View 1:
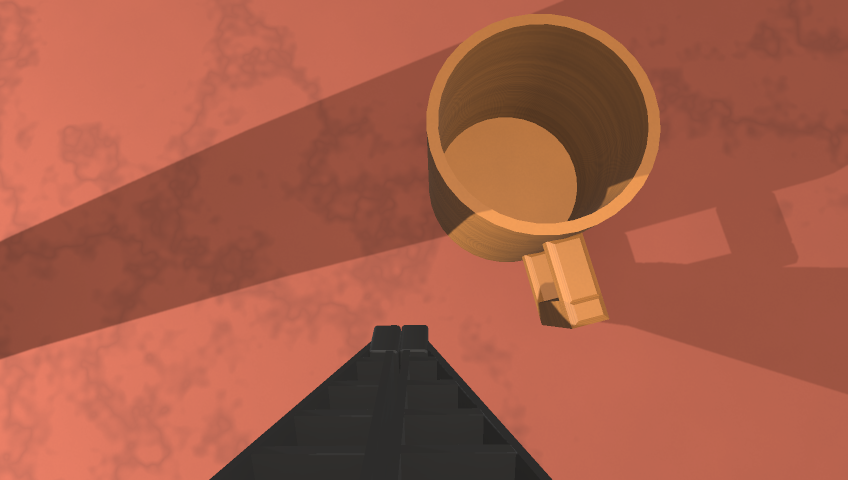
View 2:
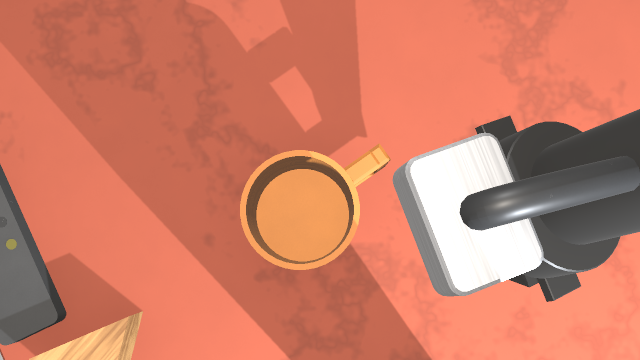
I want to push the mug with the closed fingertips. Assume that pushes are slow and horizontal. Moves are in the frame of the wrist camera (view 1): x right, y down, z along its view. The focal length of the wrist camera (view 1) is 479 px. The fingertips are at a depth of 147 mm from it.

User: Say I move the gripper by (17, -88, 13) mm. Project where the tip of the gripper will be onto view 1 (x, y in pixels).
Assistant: (453, 80)

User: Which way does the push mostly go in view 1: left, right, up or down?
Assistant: up

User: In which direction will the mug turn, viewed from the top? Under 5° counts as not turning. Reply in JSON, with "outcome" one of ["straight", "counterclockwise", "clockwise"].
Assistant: {"outcome": "clockwise"}
